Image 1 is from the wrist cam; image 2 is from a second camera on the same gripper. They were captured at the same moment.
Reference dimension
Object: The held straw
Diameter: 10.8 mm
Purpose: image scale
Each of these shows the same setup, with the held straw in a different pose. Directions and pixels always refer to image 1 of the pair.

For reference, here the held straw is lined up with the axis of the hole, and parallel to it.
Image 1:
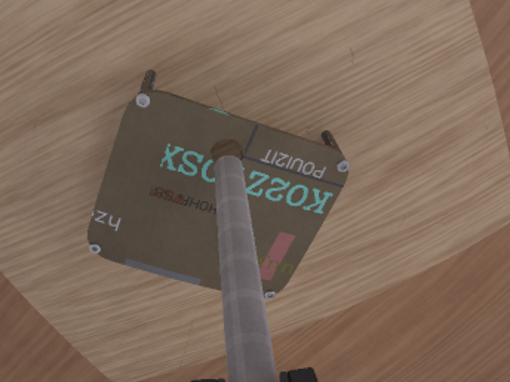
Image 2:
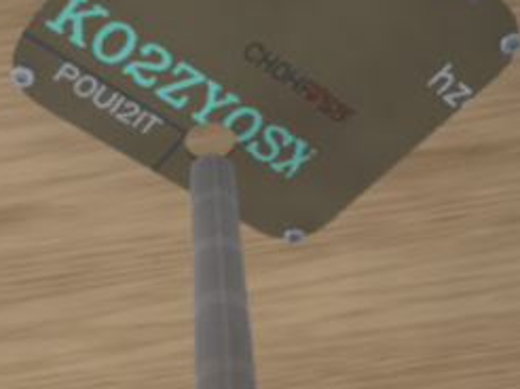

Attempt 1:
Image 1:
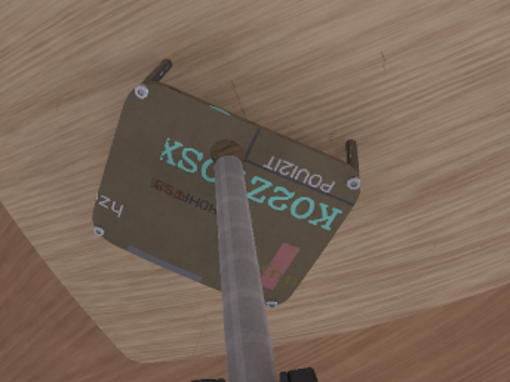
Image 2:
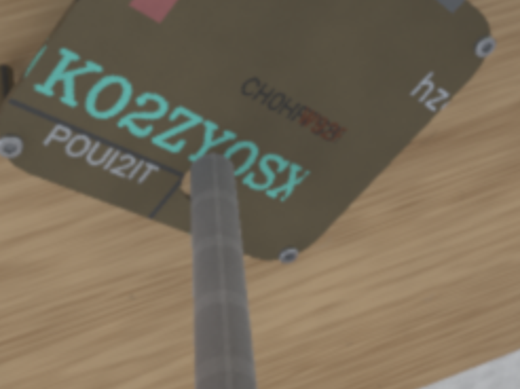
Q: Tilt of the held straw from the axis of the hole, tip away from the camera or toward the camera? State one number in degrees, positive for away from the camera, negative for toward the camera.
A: 6.8
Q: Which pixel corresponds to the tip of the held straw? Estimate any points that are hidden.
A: [228, 167]
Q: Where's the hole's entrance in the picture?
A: [227, 154]
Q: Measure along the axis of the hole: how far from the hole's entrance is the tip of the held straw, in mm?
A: 1.5 mm

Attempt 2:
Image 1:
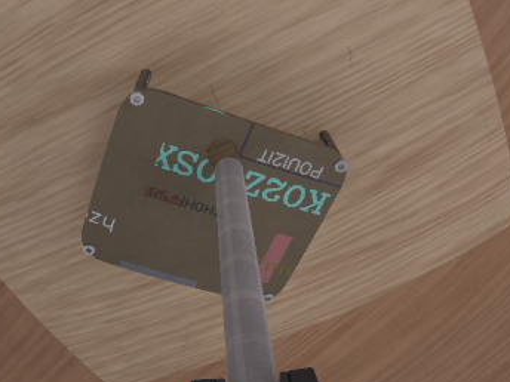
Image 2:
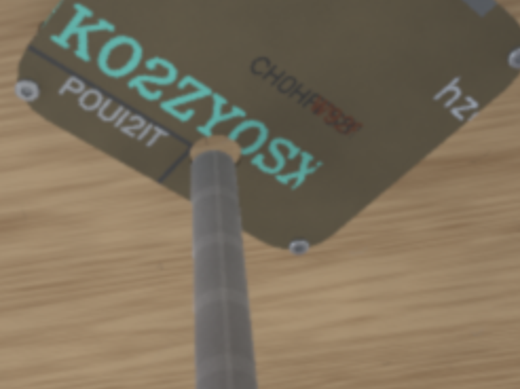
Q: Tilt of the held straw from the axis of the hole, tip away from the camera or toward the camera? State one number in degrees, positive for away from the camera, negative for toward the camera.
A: 0.0
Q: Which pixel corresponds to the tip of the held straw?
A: [228, 170]
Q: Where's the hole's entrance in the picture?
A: [222, 153]
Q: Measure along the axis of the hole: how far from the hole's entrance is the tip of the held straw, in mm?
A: 8.7 mm
